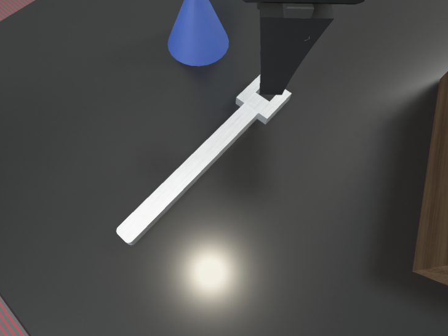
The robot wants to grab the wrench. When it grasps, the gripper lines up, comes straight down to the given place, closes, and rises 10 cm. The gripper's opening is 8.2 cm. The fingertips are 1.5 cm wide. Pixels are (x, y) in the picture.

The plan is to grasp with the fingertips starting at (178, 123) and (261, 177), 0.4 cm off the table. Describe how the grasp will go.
It's held firmly, and lifts cleanly.
